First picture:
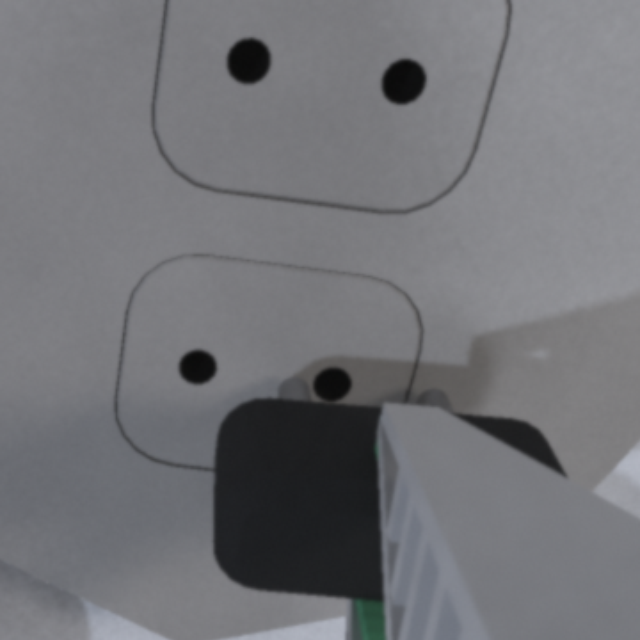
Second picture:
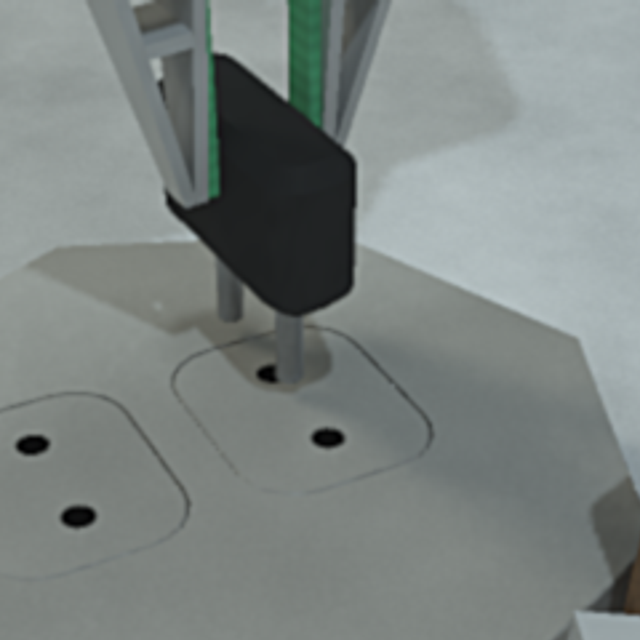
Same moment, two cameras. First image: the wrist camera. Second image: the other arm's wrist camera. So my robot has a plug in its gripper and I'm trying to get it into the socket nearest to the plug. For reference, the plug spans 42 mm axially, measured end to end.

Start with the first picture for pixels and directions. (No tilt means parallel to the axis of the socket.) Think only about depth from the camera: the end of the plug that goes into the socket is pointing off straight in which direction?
Away from the camera
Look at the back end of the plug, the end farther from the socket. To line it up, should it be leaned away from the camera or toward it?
Away
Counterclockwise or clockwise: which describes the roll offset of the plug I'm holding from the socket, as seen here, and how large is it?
Counterclockwise, 4°.
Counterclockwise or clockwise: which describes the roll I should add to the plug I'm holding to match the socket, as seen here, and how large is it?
Clockwise, 4°.
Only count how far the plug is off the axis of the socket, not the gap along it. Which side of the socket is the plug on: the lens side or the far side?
the far side
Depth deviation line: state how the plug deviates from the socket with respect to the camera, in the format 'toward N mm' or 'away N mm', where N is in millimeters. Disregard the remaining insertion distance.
away 4.7 mm
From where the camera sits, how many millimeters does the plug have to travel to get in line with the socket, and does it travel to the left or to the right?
12.5 mm, to the left
